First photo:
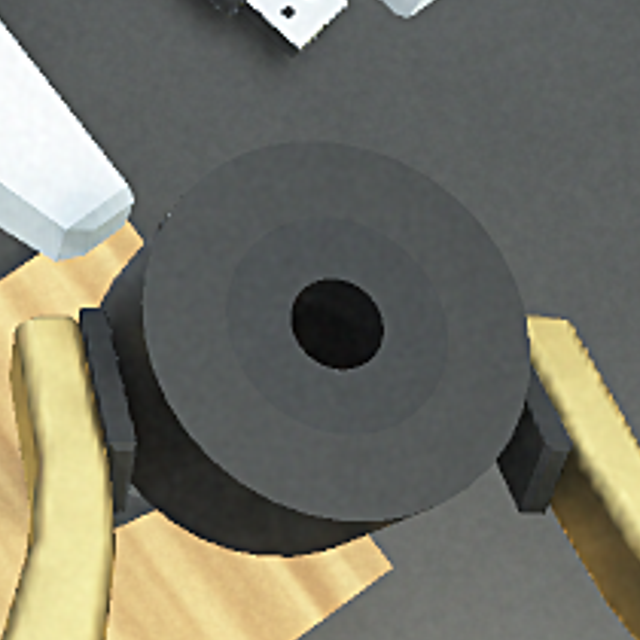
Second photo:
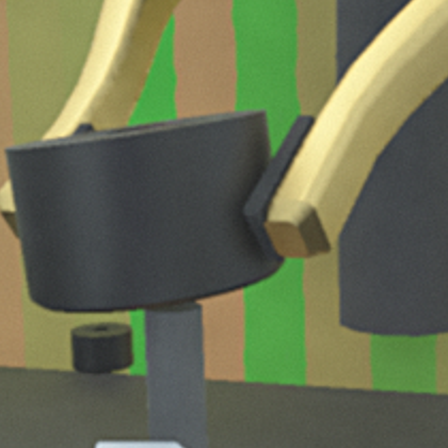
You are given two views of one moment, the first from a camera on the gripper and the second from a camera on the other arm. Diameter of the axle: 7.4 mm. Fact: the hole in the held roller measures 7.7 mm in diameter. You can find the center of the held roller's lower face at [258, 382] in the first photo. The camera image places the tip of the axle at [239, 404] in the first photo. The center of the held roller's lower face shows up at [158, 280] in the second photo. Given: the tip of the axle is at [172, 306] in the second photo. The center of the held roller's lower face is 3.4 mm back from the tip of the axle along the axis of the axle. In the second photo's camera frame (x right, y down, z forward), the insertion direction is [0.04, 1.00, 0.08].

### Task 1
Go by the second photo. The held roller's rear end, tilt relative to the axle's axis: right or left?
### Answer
Left

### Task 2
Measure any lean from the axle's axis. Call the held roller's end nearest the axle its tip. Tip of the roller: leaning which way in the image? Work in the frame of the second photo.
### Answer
Right

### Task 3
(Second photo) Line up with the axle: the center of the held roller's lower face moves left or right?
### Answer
Right

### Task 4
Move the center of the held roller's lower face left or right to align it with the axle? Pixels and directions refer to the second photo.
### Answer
Right

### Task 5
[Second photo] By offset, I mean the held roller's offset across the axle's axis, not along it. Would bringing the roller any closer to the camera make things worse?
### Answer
Yes

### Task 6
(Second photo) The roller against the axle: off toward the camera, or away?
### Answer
toward the camera
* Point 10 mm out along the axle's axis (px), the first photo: [269, 386]
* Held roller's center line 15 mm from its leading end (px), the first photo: [318, 337]
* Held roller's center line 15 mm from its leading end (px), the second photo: [140, 161]
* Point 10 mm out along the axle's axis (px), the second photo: [169, 227]
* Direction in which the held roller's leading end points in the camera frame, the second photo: [0.15, 0.98, 0.10]
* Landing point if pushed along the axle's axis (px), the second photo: [159, 308]
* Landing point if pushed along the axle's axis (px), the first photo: [248, 388]

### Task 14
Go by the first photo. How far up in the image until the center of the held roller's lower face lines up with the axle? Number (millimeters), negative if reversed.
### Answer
-1.5

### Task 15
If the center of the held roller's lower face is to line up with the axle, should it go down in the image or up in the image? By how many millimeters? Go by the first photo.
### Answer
Down, 1.5 mm
